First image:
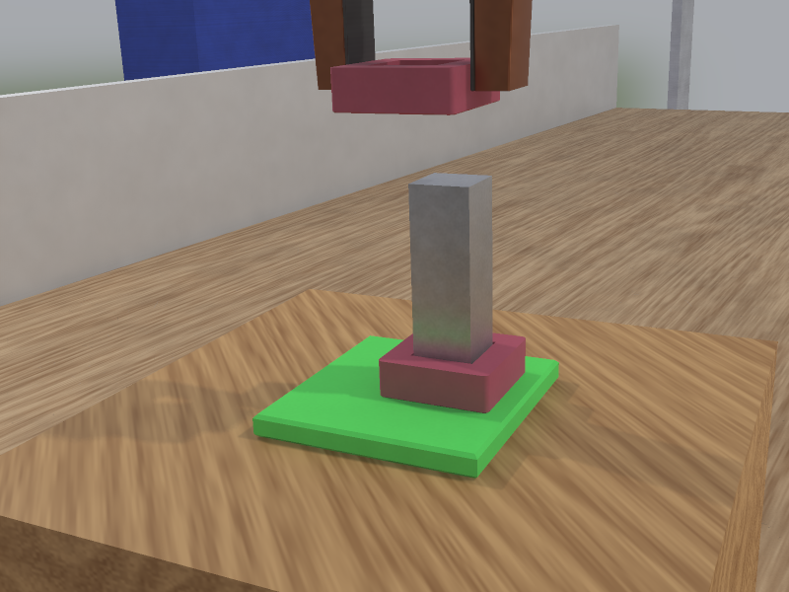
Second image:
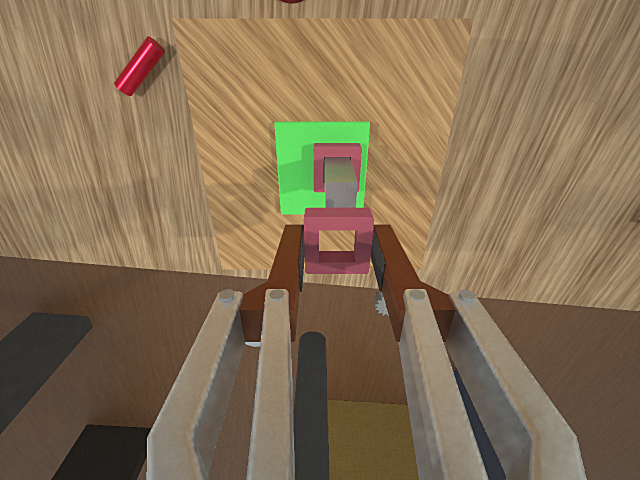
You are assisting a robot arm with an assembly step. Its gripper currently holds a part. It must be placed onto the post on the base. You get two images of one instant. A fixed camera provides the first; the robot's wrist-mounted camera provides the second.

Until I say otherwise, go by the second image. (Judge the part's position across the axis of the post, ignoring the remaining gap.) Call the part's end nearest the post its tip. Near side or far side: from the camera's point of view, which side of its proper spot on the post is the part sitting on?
Far side

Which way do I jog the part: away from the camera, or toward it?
toward

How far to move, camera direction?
11.5 mm toward the camera.

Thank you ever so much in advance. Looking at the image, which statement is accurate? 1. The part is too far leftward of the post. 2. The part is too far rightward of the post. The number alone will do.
1
